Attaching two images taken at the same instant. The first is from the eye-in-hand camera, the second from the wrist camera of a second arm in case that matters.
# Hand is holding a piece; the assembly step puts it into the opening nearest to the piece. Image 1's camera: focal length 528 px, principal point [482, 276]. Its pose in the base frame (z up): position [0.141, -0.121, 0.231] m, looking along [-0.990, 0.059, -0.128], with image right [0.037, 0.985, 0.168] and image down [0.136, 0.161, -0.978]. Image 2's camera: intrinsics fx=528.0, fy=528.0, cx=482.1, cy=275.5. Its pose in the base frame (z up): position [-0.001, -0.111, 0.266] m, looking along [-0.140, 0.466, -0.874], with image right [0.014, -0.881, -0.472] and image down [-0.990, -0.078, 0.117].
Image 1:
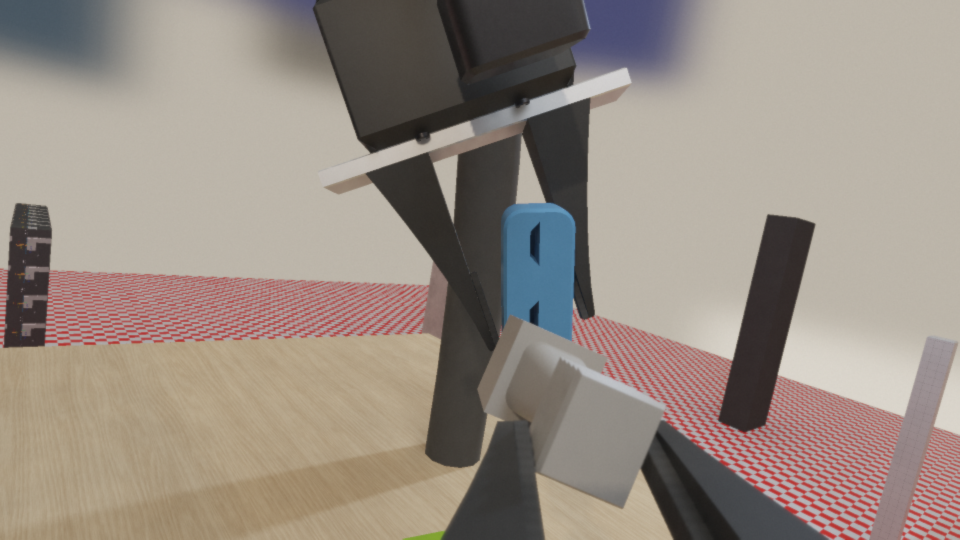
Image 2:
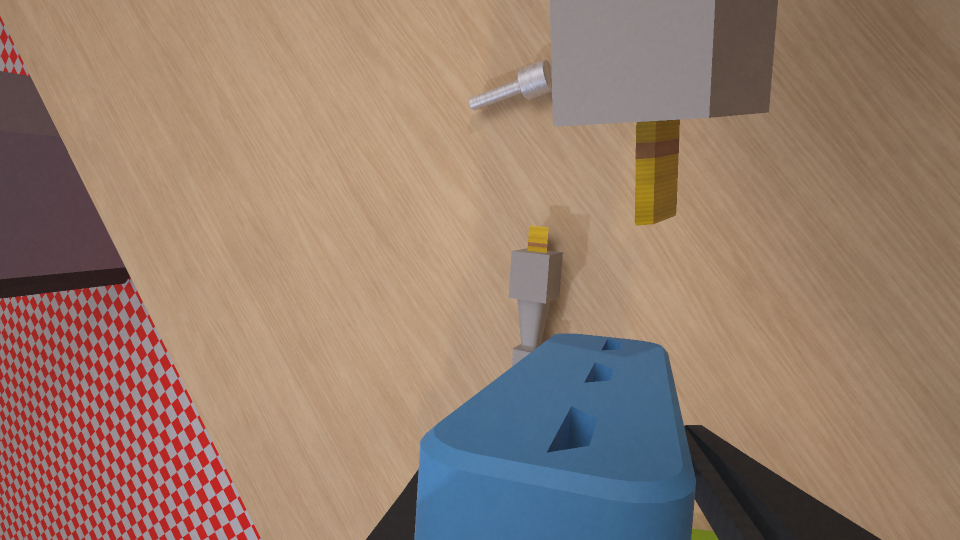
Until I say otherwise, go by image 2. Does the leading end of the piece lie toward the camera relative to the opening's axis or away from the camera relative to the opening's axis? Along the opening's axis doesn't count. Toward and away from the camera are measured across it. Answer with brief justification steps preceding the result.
Image 2: tip at [659, 219], opening at [601, 372]
Image 1: tip at [521, 359], opening at [534, 321]
Let g be the gap along the axis, d the offset away from image 2's camera, and s the offset to the right in image 2
s ≈ 6.0 mm
In image 2 it looks 21.5 mm out along the axis: 0.98 g + 0.2 d - 0.01 s = 21.5
In image 1 it looks 9.0 mm out along the axis: 0.34 g + 0.9 d - 0.28 s = 9.0
Solving: g = 21.2 mm, d = 3.9 mm
So: Away
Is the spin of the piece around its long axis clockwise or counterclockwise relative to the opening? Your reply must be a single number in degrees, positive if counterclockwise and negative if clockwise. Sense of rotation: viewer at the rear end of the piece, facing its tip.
-25
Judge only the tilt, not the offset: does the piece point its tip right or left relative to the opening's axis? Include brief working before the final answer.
Tip at [659, 219]
20 mm back along its center line: [663, 62]
If it were straight, that would be at [671, 70]
The difference has a component of 9.4 px left
At about 8.08 px/mm, that's 9.4 / 8.08 = 1.2 mm
Its rear end leans asin(1.2 / 20) = 3° that way, so its tip points right
So: Right
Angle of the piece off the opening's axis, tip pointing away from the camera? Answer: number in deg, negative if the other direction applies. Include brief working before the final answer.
If it were straight, the piece would be seen about 95° from end-on
It's seen about 80° from end-on
Its rear end leans 95 - 80 = 15° toward the camera, so its tip points away from the camera
So: +15
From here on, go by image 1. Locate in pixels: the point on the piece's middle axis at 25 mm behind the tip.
[536, 374]
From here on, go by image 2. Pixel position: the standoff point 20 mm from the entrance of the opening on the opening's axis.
[612, 224]
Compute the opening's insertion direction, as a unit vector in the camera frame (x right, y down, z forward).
[-0.06, 1.00, 0.05]
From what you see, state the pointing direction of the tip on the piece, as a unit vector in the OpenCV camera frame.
[0.06, 0.96, 0.27]
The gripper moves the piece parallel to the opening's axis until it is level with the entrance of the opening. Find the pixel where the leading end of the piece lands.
[646, 372]
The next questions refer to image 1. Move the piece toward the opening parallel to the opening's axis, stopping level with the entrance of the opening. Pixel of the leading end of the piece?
[515, 333]
